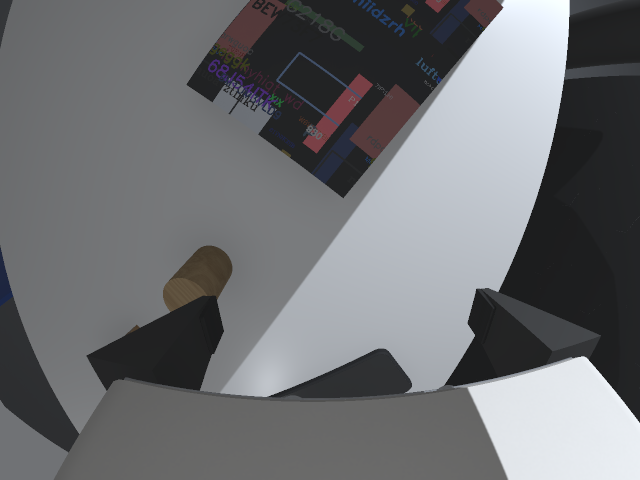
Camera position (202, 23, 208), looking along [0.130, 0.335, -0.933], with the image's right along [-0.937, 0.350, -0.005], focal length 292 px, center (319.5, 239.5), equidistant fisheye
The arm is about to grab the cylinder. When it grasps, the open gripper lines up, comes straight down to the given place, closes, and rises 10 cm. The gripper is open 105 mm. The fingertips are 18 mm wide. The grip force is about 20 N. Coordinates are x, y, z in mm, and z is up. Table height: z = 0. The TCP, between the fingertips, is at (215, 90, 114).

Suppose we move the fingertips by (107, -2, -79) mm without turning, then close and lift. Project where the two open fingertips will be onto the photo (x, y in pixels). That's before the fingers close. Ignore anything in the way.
(140, 284) and (267, 287)

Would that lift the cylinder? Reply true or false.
true

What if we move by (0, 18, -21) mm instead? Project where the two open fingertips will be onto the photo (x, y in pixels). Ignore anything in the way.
(250, 316) and (456, 309)

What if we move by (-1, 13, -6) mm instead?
(240, 329) and (469, 320)

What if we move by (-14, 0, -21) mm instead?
(258, 280) and (477, 273)

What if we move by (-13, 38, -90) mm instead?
(299, 277) and (440, 273)
